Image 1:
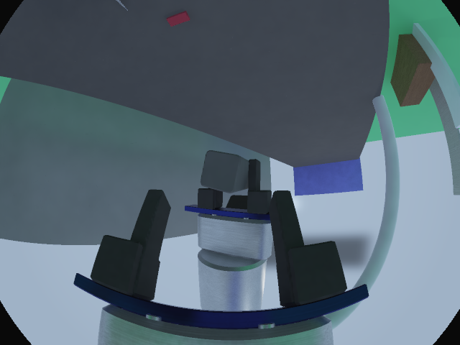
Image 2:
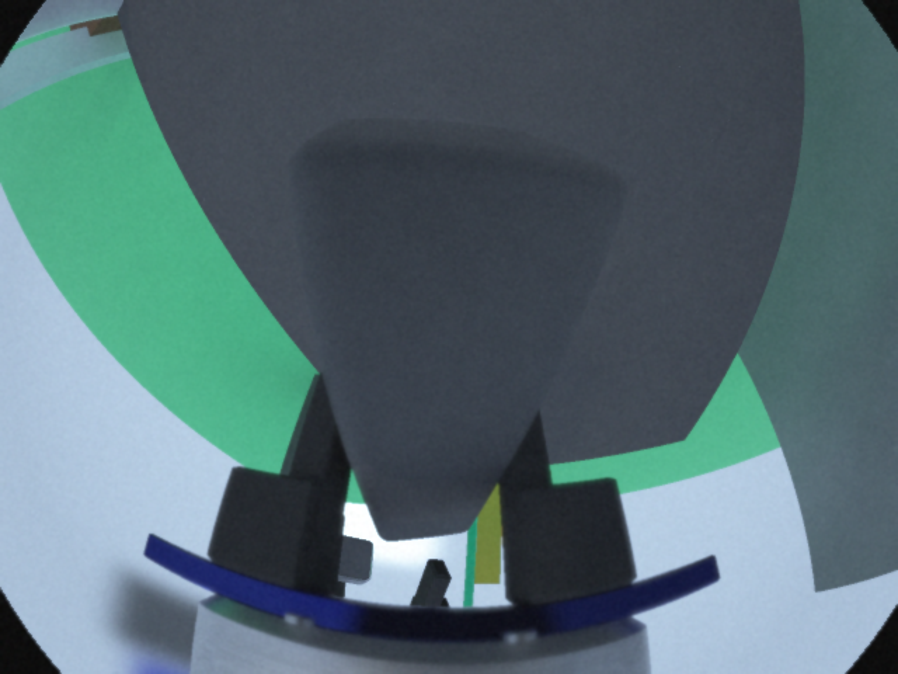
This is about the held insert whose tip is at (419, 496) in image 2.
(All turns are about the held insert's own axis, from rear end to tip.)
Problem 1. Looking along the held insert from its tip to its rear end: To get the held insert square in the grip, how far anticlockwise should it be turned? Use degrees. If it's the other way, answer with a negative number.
+12
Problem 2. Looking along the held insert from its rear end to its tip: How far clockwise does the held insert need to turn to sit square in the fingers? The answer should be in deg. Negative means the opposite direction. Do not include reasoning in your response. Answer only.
+12
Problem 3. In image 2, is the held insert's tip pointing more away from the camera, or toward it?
Away
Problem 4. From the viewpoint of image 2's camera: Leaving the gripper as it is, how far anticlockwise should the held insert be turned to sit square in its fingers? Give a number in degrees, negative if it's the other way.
-12
